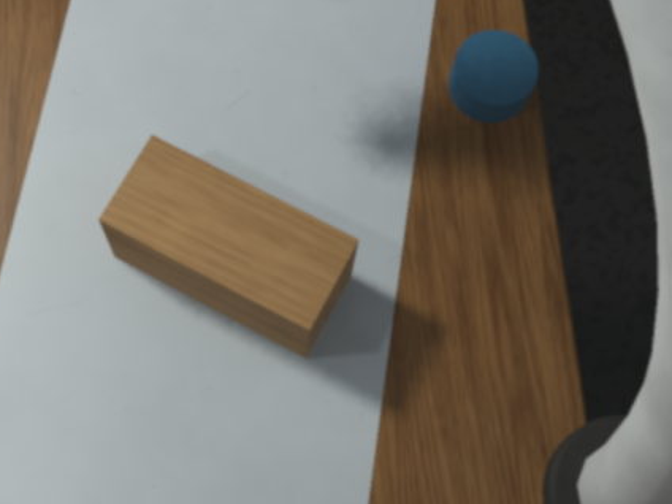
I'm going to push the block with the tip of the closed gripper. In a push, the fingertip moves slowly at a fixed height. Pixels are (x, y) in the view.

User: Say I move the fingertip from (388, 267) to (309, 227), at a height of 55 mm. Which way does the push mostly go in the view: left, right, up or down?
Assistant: left

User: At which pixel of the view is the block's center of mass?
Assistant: (230, 248)

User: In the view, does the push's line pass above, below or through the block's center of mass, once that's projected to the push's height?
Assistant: Above it

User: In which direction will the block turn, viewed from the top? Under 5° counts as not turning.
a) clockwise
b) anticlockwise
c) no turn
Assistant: b
